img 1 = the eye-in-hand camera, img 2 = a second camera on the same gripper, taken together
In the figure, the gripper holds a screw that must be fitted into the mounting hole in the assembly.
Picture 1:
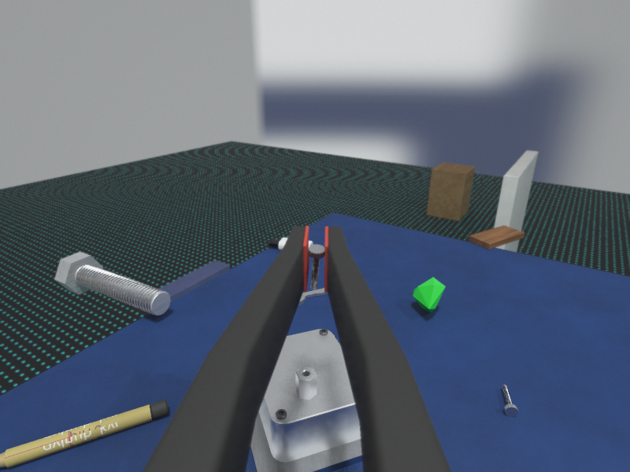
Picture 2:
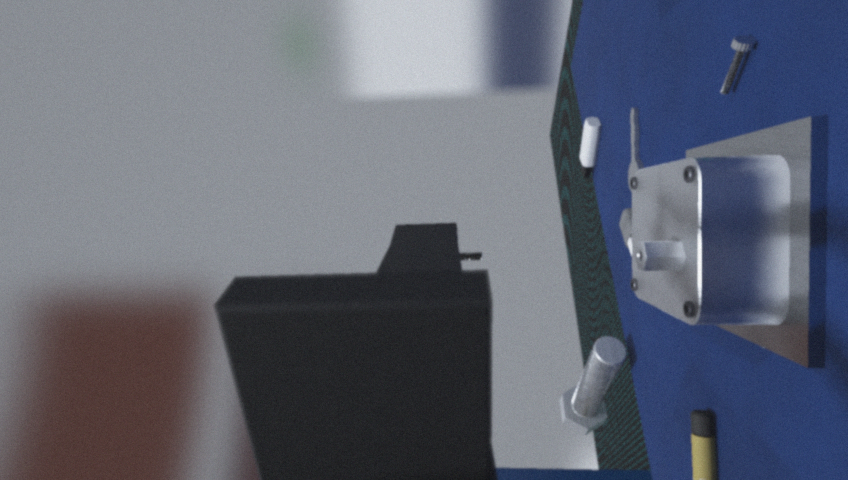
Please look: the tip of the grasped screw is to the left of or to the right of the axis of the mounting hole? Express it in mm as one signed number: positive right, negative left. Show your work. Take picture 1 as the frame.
Leading end at (313, 288), mounting hole at (306, 373)
Gap along the axis ≈ 53.8 mm
Pushed straight in, it lands at (313, 382)
Its miss has a component of 7.7 px right
Scale that way ≈ 1.99 px/mm
Offset = 7.7 / 1.99 = 3.9 mm
Answer: 3.9

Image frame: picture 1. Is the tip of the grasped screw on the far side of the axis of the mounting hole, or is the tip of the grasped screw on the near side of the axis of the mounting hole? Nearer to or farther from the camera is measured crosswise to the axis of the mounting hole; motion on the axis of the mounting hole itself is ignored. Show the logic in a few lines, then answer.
Picture 1: leading end at (313, 288), mounting hole at (306, 373)
Picture 2: leading end at (482, 256), mounting hole at (639, 255)
Let g be the gap along the axis, d the offset away from picture 1's camera, and s the offset to the right in picture 1
s ≈ 3.8 mm
In picture 1 it looks 35.7 mm out along the axis: 0.75 g + 0.66 d - 0.01 s = 35.7
In picture 2 it looks 48.8 mm out along the axis: 0.95 g + 0.28 d - 0.13 s = 48.8
Solving: g = 54.0 mm, d = -7.2 mm
Answer: Near side

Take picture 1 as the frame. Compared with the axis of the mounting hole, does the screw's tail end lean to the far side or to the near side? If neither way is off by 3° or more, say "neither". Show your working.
If it were straight, the screw would be seen about 60° from end-on
It's seen about 51° from end-on
Its tail end leans 60 - 51 = 9° to the near side, so its leading end points to the far side
Answer: Near side
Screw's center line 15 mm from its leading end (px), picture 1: (316, 260)
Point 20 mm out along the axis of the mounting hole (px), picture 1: (305, 340)
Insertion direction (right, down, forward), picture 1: [0.00, 0.92, 0.39]
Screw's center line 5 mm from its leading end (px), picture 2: (467, 256)
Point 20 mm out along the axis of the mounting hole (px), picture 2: (580, 256)
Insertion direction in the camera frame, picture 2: [1.00, -0.02, -0.08]
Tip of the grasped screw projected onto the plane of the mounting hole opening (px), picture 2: (647, 253)

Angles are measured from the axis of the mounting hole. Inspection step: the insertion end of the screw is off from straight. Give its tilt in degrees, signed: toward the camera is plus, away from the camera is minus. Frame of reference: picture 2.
-9°
